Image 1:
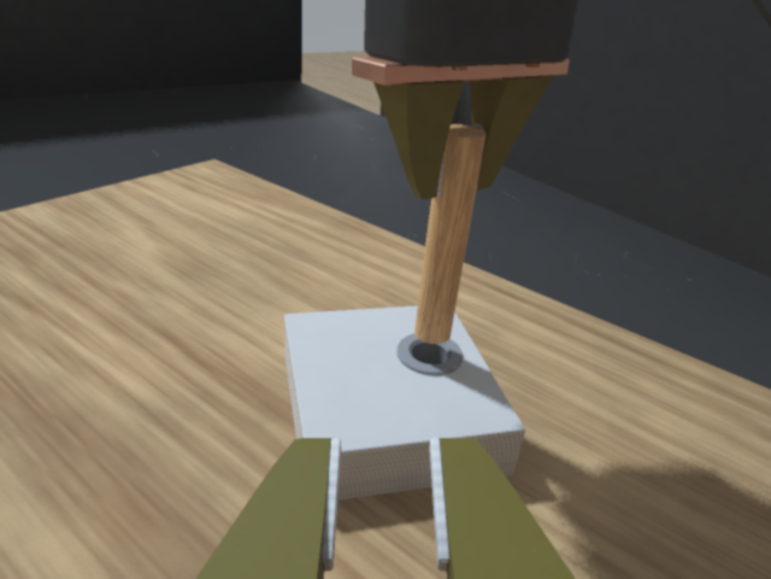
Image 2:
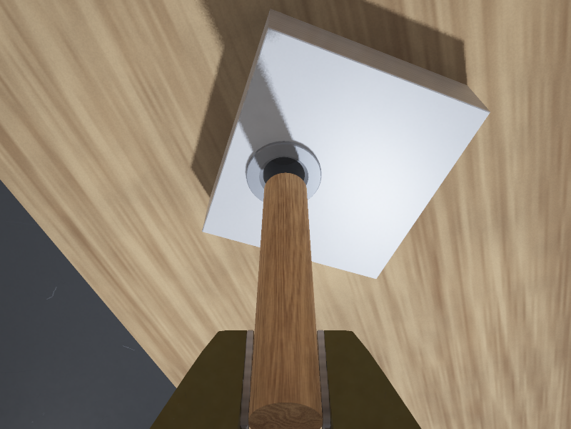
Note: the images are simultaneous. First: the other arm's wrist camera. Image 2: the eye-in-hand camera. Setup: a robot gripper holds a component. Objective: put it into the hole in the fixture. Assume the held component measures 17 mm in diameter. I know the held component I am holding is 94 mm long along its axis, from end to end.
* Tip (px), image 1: [432, 333]
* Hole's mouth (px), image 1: [430, 351]
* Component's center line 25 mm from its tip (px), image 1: [439, 286]
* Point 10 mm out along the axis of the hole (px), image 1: [432, 333]
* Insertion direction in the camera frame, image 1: [-0.08, 0.85, 0.52]
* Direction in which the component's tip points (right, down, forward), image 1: [-0.08, 0.85, 0.52]
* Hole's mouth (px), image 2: [283, 177]
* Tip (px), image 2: [285, 191]
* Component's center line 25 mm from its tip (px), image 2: [285, 231]
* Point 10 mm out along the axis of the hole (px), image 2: [283, 190]
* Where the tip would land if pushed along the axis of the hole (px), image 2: [285, 176]
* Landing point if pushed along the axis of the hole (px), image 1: [429, 352]

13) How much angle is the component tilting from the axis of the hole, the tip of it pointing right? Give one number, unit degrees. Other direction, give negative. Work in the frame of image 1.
0

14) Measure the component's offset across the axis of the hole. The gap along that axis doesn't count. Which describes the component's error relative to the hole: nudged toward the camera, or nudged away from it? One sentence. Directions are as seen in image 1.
It's nudged toward the camera.
